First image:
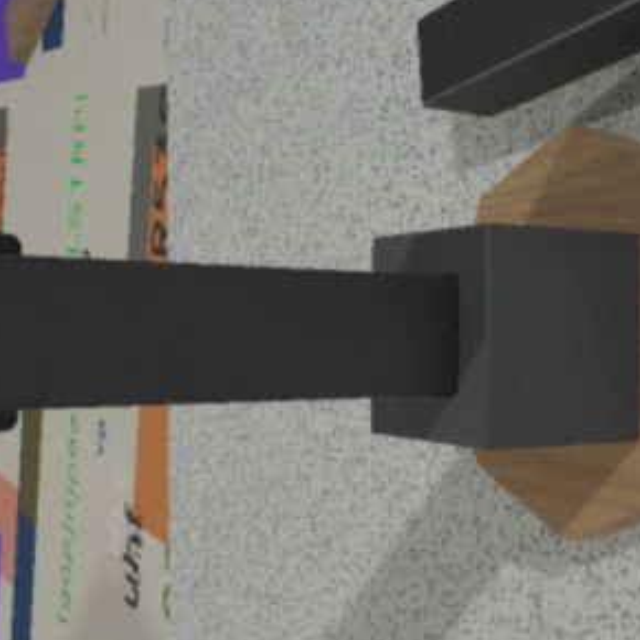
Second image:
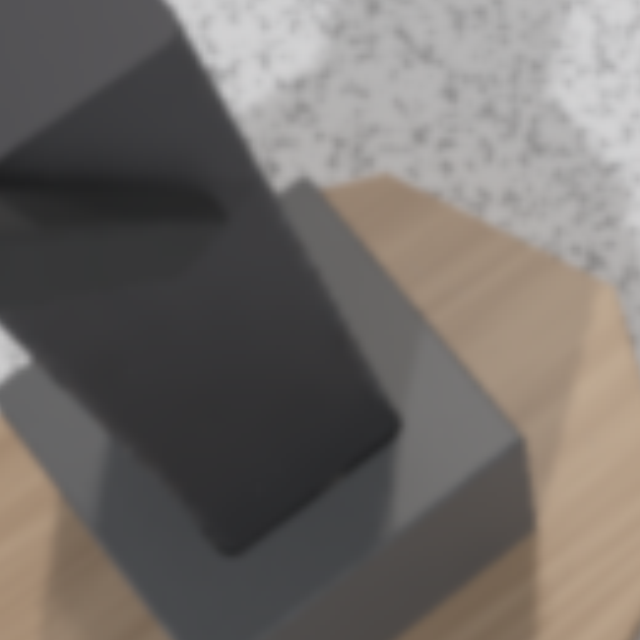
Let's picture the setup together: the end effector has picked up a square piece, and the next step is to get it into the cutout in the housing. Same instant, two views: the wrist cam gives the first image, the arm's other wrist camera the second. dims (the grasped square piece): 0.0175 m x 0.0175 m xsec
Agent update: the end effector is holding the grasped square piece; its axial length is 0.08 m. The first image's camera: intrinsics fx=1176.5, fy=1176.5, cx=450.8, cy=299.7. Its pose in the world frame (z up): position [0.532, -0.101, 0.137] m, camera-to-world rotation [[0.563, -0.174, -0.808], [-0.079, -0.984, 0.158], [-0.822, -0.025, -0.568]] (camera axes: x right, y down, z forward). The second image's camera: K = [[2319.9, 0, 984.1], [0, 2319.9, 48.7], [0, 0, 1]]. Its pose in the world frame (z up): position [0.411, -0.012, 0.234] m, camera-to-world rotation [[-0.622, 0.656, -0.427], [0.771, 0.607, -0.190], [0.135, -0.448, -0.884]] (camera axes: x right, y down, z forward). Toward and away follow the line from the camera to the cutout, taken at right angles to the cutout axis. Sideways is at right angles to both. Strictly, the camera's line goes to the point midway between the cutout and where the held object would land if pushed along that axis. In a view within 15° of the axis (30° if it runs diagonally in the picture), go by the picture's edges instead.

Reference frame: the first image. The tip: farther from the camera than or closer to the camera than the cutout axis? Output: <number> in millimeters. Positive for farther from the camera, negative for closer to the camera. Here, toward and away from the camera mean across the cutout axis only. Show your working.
The first image: tip at (419, 335), cutout at (424, 335)
The second image: tip at (256, 411), cutout at (257, 414)
Let g be the gap along the axis, d the offset away from the first image's camera, and s the offset downward in the first image
s ≈ 0.0 mm
In the first image it looks 0.7 mm out along the axis: 0.84 g + 0.55 d = 0.7
In the second image it looks 0.1 mm across the axis (right is positive): 0.98 d - 0.21 s = 0.1
Solving: g = 0.8 mm, d = 0.1 mm
So: 0.1
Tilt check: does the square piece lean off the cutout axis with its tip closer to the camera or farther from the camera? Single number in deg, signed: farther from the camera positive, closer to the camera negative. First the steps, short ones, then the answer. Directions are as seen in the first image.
Tip at (419, 335)
50 mm back along its center line: (96, 332)
If it were straight, that would be at (87, 331)
The difference has a component of 8.7 px closer to the camera
At about 2.54 px/mm, that's 8.7 / 2.54 = 3.4 mm
Its rear end leans asin(3.4 / 50) = 4° that way, so its tip points farther from the camera
So: 4
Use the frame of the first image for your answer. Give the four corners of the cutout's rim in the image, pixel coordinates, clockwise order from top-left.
(393, 277), (459, 272), (458, 398), (391, 393)
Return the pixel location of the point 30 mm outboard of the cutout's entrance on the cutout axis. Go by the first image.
(239, 333)
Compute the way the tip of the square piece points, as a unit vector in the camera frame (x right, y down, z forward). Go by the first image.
[0.78, 0.02, 0.62]
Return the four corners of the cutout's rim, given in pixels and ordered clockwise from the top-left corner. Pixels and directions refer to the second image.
(101, 401), (285, 273), (411, 427), (227, 564)
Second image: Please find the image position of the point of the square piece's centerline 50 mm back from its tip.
(100, 203)
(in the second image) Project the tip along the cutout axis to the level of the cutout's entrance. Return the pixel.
(258, 414)
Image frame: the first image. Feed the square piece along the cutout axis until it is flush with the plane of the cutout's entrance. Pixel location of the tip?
(424, 335)
